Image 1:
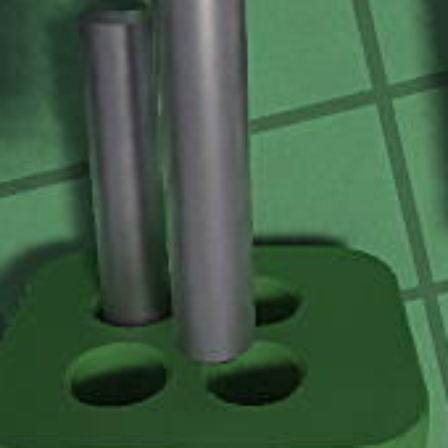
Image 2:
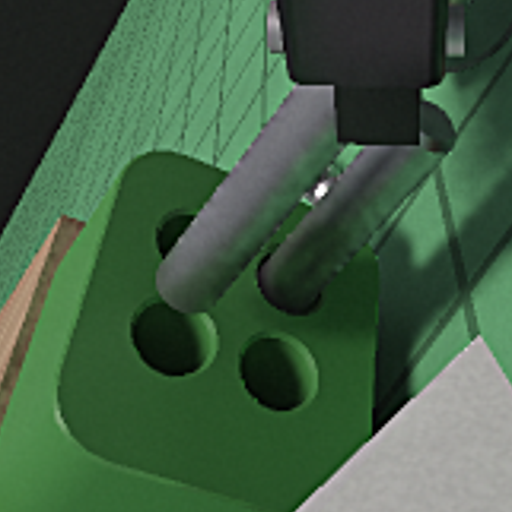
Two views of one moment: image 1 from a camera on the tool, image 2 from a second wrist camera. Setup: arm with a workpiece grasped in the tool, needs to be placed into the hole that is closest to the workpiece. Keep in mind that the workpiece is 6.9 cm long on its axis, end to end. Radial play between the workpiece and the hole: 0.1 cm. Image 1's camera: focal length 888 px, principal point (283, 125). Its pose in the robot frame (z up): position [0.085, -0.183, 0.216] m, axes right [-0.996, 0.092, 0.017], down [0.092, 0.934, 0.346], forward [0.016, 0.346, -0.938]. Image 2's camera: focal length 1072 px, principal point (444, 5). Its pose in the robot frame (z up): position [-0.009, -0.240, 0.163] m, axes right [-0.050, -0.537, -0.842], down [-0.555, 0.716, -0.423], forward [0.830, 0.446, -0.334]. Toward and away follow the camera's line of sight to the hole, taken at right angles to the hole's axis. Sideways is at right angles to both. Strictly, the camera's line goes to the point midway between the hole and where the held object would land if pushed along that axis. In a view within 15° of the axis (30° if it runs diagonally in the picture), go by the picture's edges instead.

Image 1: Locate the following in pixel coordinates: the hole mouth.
(253, 371)

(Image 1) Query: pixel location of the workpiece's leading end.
(215, 347)

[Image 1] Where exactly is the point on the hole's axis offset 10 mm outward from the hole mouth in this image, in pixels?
(252, 300)

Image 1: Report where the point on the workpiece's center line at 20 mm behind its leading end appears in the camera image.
(208, 193)

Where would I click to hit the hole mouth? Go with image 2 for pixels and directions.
(174, 335)

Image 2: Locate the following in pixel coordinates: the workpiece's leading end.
(184, 288)

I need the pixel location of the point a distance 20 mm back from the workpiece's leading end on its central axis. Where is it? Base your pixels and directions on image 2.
(247, 208)

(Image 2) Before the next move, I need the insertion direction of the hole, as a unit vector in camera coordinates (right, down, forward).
[-0.54, 0.66, 0.52]

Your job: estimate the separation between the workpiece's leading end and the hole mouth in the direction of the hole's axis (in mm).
4.6

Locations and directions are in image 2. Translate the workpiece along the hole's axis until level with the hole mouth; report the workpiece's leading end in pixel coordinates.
(171, 305)

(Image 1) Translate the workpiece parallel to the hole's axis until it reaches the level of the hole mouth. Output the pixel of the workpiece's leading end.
(216, 379)

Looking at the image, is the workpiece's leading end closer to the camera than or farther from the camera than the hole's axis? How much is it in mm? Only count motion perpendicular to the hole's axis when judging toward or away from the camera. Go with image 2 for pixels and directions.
3.6 mm farther

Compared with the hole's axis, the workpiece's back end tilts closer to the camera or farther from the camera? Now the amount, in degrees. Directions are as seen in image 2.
1° farther

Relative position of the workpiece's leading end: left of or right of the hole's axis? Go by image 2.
Left

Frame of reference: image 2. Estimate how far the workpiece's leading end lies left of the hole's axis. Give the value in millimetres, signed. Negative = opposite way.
3.1

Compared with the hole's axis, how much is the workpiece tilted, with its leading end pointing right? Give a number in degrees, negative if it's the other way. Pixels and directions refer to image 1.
1
